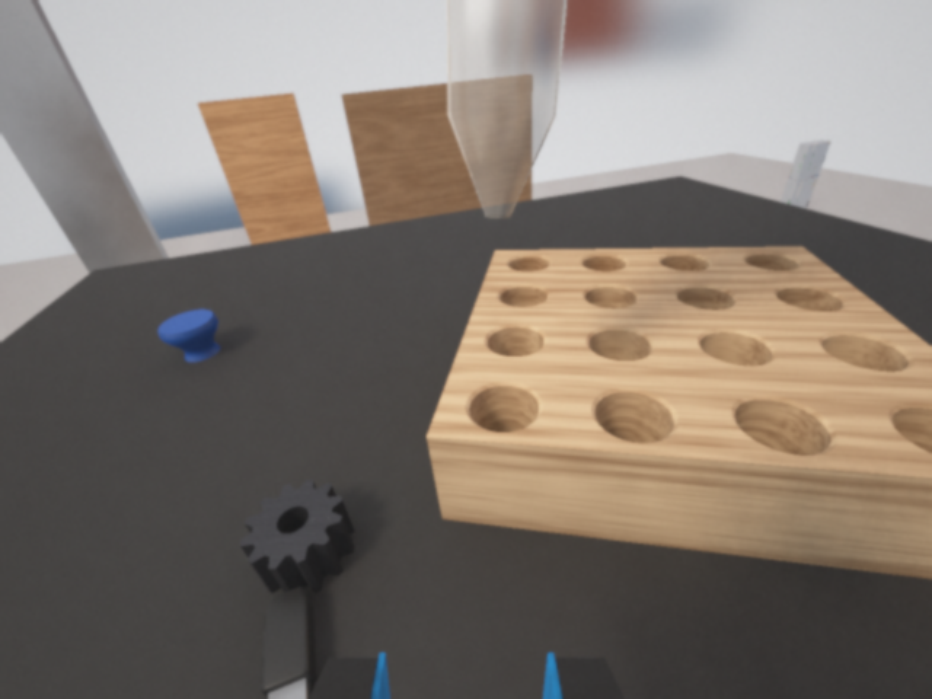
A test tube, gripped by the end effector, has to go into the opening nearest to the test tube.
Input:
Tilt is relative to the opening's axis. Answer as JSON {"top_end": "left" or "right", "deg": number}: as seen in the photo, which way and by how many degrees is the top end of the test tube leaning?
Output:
{"top_end": "right", "deg": 5}
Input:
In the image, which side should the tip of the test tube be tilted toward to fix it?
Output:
Right
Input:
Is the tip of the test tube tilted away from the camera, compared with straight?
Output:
No
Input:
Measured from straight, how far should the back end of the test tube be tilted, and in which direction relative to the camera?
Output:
6°, toward the camera
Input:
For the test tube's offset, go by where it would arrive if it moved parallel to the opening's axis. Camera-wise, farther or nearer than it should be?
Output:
Nearer
